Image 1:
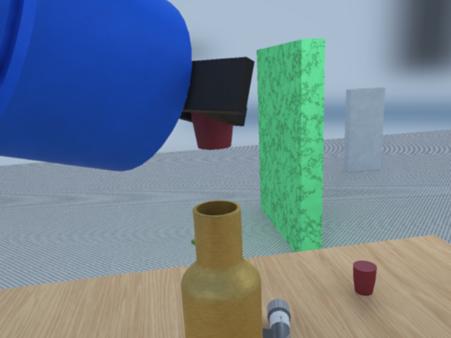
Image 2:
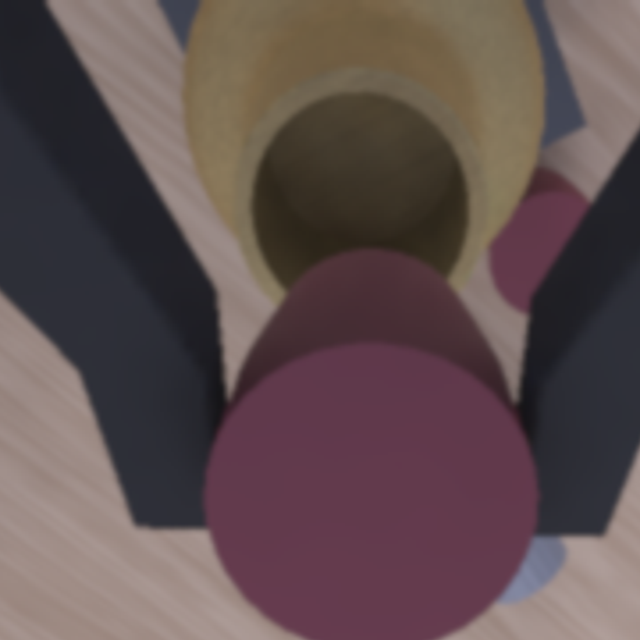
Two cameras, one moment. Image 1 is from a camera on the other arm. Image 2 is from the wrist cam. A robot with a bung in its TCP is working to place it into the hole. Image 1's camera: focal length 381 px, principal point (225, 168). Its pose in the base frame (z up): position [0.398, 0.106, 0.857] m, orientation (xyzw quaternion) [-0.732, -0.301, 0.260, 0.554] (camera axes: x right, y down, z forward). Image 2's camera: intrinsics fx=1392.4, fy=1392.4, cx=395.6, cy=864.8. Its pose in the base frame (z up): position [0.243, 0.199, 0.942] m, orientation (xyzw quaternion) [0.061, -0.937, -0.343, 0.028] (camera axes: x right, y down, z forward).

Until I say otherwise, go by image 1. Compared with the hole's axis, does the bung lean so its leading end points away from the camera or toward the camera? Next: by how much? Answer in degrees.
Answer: 0°
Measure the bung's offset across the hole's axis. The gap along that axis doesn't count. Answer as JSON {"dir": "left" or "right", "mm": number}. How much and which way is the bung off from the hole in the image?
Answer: {"dir": "right", "mm": 1}
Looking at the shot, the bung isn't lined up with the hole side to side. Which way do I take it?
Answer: Left
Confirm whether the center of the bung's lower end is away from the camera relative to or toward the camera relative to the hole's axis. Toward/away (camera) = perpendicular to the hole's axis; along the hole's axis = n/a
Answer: Away
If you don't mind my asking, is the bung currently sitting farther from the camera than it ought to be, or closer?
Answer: farther
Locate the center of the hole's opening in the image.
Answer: (216, 207)
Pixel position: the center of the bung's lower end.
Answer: (214, 146)
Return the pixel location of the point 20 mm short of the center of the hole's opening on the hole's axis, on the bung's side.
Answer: (214, 174)
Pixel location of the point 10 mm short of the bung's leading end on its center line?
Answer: (213, 128)
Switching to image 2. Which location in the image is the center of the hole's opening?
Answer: (360, 213)
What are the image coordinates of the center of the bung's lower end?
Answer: (372, 358)
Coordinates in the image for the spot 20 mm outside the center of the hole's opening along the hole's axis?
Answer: (358, 272)
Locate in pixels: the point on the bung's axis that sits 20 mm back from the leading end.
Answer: (371, 450)
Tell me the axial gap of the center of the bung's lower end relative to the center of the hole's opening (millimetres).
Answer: 36
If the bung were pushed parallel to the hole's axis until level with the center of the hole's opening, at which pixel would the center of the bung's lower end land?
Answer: (373, 239)
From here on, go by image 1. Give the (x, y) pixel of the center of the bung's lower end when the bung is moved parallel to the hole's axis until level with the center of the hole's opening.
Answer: (217, 206)
